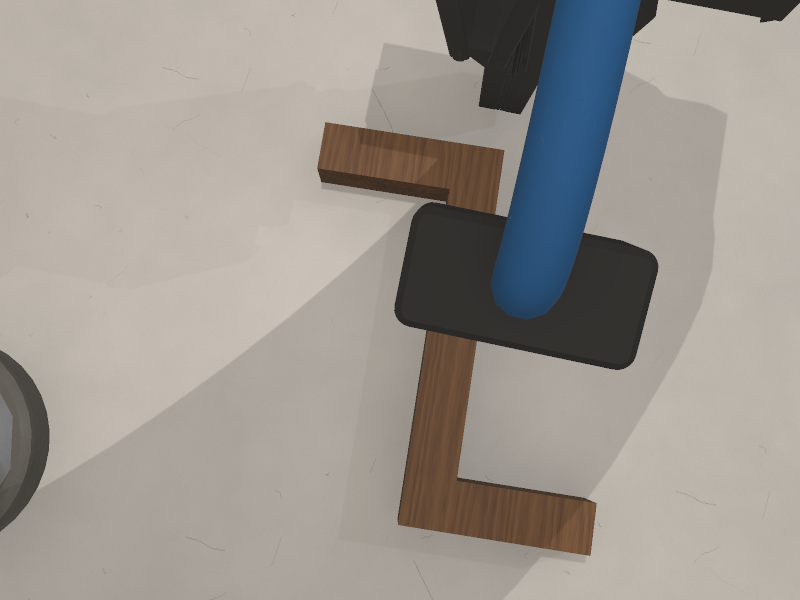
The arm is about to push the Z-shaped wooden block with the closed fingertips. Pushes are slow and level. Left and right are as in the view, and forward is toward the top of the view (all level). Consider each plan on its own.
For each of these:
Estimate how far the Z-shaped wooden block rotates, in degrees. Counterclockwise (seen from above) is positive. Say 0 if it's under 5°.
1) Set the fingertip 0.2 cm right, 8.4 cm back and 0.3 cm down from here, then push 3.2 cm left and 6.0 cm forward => 17
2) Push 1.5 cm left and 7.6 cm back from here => 0
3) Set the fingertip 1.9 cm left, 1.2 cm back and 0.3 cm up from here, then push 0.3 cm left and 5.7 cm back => 0
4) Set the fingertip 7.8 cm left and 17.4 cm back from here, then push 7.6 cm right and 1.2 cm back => 26
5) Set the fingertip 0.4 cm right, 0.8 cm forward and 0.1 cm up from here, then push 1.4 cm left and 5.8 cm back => 0
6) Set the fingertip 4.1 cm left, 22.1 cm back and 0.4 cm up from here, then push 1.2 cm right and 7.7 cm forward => 0
